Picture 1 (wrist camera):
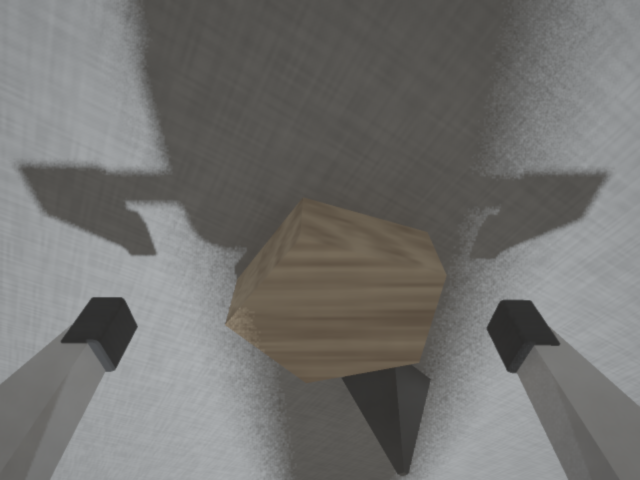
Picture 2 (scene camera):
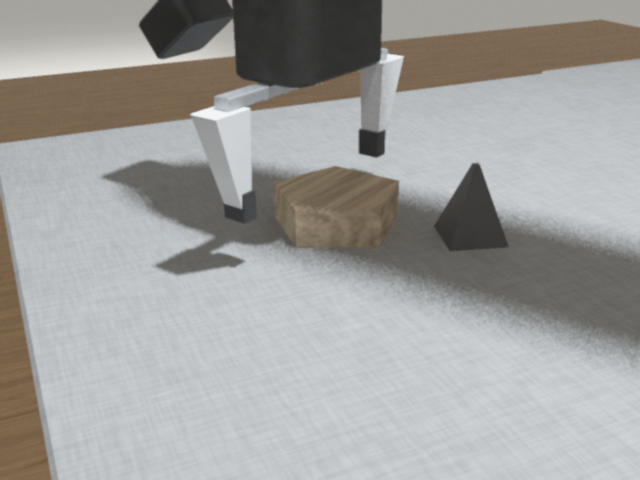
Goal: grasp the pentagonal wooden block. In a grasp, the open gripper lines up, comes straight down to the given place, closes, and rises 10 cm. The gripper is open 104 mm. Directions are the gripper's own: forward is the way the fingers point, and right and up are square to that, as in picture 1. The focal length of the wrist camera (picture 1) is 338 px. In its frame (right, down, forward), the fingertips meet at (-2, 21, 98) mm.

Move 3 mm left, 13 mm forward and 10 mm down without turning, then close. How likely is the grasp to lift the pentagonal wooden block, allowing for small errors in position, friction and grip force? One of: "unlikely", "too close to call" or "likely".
likely
